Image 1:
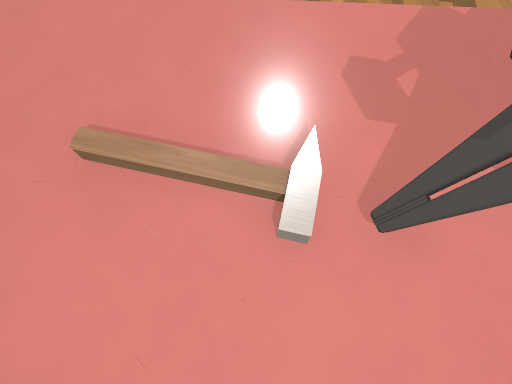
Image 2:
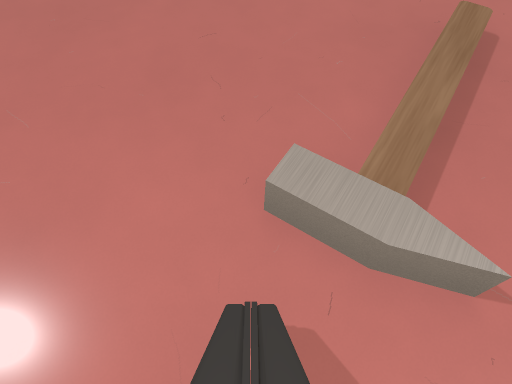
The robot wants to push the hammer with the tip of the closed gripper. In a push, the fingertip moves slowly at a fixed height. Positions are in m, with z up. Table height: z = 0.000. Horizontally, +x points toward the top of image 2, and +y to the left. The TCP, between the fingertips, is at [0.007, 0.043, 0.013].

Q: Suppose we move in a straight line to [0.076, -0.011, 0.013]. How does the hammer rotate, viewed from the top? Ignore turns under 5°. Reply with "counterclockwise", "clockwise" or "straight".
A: clockwise

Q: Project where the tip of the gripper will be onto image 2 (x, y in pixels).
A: [378, 151]

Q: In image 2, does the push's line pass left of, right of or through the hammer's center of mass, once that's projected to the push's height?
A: Left of it

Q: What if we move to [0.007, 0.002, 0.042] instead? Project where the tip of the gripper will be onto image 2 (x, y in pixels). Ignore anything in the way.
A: [417, 293]

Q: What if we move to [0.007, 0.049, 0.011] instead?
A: [231, 321]
